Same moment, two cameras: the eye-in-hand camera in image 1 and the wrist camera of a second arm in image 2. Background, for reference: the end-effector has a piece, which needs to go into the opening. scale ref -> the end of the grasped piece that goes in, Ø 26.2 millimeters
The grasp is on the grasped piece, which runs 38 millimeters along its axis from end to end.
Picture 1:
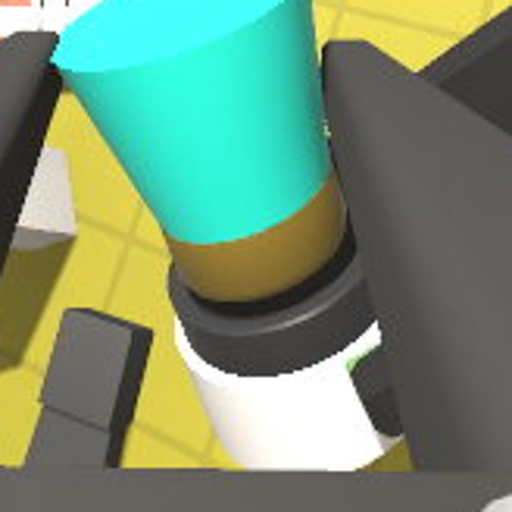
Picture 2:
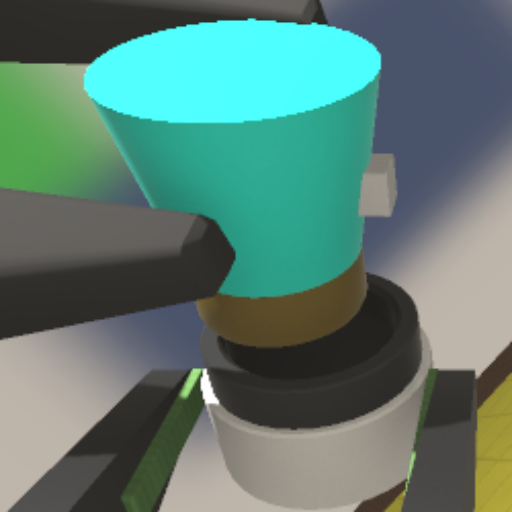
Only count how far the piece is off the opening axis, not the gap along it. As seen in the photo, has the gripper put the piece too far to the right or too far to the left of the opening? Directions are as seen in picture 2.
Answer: It has put it too far to the left.
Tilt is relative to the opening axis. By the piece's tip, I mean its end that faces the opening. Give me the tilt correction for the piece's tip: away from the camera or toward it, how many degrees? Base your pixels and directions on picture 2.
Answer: Toward the camera, 2°
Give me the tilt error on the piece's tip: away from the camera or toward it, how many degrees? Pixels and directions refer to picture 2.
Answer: Away from the camera, 2°
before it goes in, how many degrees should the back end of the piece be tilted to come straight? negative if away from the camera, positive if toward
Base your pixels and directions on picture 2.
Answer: -2°
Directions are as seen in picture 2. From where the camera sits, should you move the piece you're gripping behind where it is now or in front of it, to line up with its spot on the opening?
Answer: In front
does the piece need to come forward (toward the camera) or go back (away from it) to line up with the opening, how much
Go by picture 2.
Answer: forward, 2.7 mm
